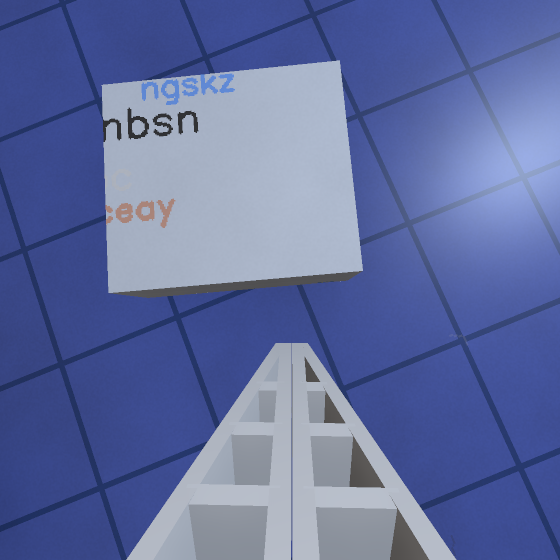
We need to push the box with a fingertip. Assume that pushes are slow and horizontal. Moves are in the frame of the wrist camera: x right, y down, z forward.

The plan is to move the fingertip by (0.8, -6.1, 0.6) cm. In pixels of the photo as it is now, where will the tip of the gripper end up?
(319, 151)

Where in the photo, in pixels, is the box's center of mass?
(234, 190)

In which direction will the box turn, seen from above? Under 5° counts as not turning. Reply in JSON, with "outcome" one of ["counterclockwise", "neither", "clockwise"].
{"outcome": "counterclockwise"}

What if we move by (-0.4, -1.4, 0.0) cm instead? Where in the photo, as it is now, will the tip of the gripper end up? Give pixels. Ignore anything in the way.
(277, 318)

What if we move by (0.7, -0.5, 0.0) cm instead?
(317, 349)

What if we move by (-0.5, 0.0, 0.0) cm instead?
(272, 368)

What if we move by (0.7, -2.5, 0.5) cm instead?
(316, 278)
